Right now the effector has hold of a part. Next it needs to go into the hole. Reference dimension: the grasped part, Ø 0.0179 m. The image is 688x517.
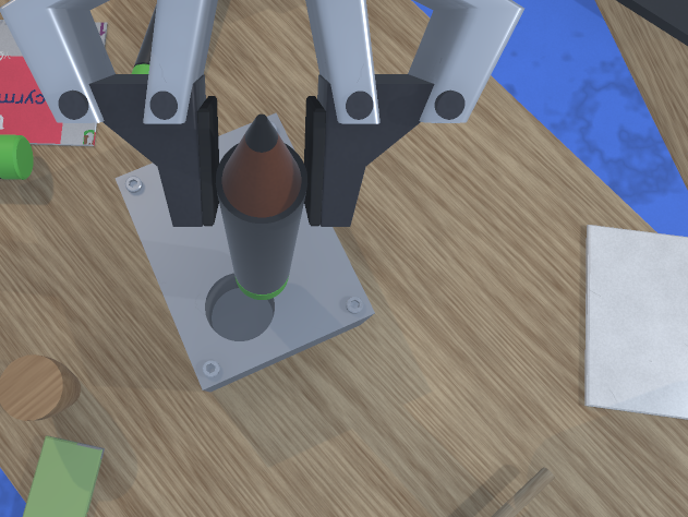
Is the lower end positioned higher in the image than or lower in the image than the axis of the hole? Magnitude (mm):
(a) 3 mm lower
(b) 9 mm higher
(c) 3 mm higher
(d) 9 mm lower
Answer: b
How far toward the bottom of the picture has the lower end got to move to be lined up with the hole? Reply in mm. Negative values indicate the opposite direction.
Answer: 9
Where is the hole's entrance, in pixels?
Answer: (239, 306)
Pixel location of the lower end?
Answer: (261, 274)
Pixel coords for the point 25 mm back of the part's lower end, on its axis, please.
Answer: (261, 254)
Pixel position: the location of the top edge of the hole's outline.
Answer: (240, 272)
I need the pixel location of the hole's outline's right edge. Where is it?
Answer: (274, 306)
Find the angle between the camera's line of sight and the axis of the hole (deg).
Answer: 10°
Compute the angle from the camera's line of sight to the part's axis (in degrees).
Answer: 13°
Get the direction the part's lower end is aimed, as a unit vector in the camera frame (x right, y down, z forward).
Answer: [0.00, 0.21, 0.98]
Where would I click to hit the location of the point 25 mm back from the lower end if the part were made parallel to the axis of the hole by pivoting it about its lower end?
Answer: (261, 254)
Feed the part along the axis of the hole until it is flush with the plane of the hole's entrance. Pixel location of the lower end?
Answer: (261, 281)
